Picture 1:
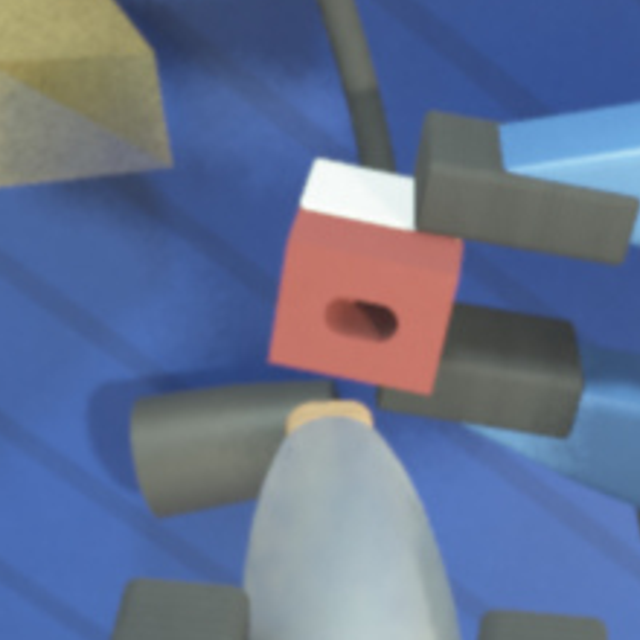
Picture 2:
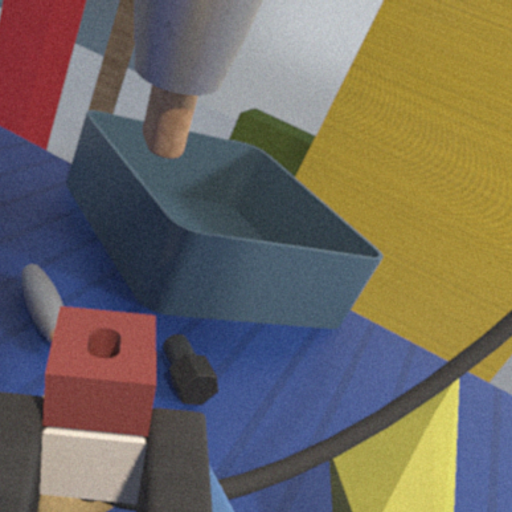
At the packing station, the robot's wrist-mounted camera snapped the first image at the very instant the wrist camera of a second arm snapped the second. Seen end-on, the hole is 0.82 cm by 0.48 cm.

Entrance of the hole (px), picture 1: (361, 320)
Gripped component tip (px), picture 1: (329, 422)
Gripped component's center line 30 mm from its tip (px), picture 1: (346, 610)
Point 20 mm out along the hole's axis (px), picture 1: (338, 415)
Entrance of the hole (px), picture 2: (104, 342)
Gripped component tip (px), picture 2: (161, 142)
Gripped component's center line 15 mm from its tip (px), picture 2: (194, 8)
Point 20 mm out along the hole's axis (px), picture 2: (117, 210)
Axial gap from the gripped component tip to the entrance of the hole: 28.7 mm
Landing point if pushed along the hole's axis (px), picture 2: (135, 343)
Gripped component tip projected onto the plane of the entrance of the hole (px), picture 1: (363, 282)
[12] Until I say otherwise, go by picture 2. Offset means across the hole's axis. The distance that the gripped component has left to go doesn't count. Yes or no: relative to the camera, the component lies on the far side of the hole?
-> Yes
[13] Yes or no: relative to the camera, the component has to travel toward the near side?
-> Yes
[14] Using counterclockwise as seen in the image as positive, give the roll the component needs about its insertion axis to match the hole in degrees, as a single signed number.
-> -13
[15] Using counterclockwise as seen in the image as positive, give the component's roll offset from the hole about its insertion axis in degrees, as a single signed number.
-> 13
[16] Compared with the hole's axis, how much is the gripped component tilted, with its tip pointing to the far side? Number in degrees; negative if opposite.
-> 9
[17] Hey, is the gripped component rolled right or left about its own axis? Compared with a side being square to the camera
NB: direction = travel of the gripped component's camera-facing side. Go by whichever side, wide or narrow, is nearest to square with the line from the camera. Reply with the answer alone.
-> Right
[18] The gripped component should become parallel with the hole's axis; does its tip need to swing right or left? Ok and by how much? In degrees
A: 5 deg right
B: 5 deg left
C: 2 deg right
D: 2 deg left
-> A
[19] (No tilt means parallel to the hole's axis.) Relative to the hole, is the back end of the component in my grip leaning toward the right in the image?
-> Yes
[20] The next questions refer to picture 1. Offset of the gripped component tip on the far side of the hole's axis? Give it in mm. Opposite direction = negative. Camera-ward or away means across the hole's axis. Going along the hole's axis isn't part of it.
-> -4.5
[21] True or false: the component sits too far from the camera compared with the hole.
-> False
